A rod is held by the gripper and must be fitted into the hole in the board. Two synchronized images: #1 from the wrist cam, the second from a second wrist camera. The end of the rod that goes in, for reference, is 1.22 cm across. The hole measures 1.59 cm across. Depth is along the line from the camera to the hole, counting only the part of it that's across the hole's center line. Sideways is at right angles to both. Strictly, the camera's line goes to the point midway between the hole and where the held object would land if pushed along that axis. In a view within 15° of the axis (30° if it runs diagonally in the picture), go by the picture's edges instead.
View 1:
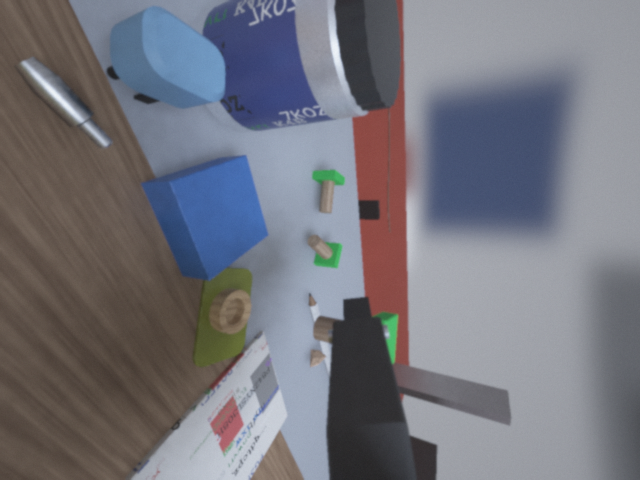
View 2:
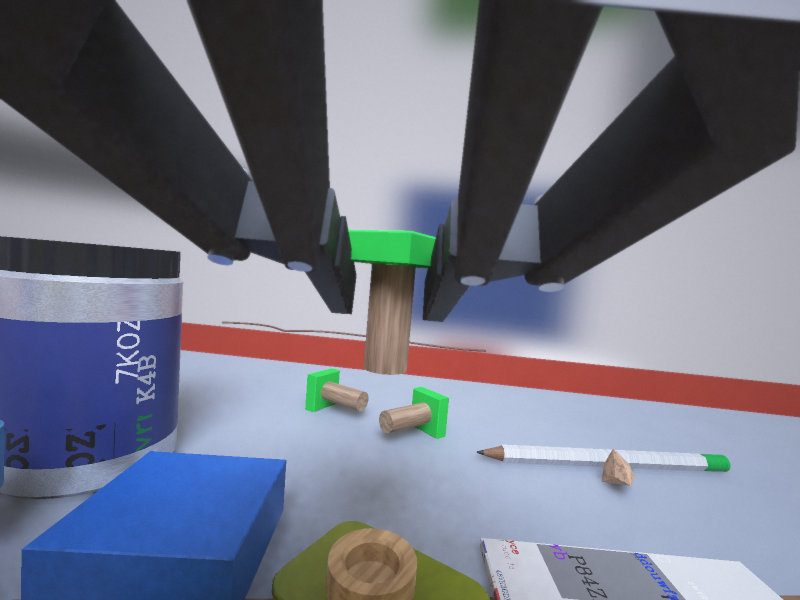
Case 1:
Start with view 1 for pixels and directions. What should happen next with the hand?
It's lined up and straight, so guide it straight in.
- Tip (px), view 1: x=318, y=327
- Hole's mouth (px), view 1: x=236, y=311
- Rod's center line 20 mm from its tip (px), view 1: x=355, y=335
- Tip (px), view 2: x=385, y=368
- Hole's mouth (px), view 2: x=372, y=557
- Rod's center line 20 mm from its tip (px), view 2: x=391, y=298
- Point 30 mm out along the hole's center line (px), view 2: x=381, y=458
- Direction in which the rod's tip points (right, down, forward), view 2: [-0.08, 0.99, 0.07]
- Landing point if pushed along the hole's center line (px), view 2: x=369, y=555
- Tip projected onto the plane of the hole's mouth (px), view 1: x=237, y=309

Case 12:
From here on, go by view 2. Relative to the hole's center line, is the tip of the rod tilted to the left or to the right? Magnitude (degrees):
0°

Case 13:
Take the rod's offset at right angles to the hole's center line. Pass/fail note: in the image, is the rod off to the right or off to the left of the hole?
Off to the left

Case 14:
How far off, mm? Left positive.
1.0 mm
